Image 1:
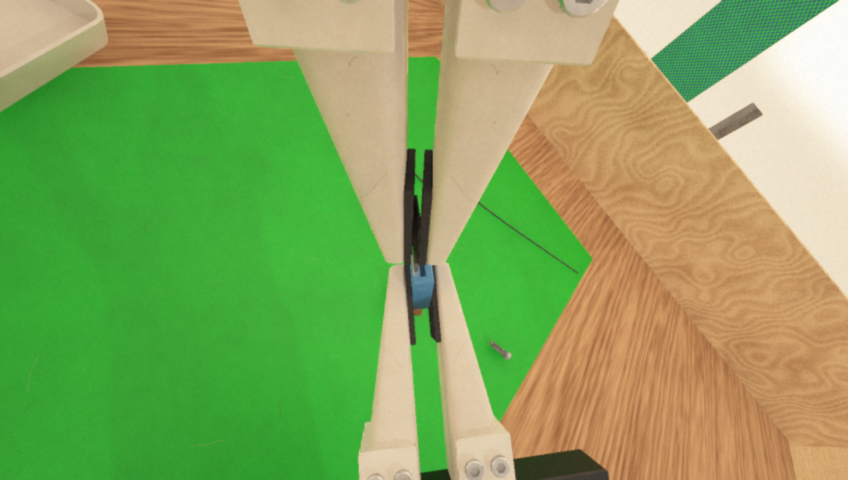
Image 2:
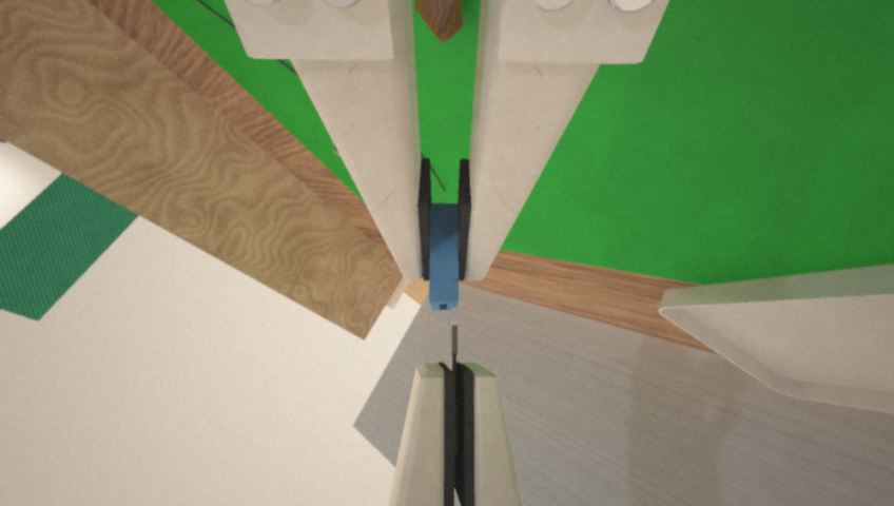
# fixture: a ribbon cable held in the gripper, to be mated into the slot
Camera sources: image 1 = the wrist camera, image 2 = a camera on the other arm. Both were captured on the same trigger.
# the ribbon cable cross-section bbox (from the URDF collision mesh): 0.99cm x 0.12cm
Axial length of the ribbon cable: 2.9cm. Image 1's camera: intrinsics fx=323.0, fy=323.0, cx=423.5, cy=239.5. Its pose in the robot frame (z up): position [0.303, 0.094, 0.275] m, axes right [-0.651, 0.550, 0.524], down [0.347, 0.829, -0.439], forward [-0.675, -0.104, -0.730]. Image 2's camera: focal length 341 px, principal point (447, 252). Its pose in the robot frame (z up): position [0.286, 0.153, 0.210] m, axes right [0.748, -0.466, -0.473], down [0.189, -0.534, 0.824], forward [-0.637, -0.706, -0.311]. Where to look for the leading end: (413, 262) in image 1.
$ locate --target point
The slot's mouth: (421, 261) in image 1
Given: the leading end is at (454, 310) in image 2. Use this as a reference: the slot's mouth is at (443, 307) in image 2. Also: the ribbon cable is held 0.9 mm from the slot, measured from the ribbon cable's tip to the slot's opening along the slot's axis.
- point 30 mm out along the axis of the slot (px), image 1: (427, 203)
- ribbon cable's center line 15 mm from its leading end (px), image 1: (415, 239)
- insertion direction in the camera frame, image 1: [-0.06, 0.53, 0.85]
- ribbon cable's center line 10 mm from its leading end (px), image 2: (454, 354)
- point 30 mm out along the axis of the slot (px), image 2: (442, 446)
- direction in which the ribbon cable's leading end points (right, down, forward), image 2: [0.00, -0.95, 0.32]
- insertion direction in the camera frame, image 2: [0.01, -0.96, 0.28]
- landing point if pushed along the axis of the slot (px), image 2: (454, 306)
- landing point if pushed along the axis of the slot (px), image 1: (413, 263)

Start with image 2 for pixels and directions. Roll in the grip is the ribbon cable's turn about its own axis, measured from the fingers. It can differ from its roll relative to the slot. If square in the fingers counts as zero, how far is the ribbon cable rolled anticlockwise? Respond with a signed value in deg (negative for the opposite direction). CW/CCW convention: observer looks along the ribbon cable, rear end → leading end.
9

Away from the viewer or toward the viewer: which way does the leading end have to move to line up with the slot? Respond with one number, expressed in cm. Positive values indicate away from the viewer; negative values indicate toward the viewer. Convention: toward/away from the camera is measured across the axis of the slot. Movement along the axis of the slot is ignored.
0.07

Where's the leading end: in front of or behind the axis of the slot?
in front

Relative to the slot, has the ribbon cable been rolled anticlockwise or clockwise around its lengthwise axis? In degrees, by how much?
0°

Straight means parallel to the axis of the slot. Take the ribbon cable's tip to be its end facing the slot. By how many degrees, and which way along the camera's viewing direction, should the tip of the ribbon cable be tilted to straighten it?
3° toward the camera

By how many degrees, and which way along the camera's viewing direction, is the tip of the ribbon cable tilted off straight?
3° away from the camera

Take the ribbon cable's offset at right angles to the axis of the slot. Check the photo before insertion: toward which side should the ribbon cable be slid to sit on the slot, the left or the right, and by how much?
The left, 2.6 mm
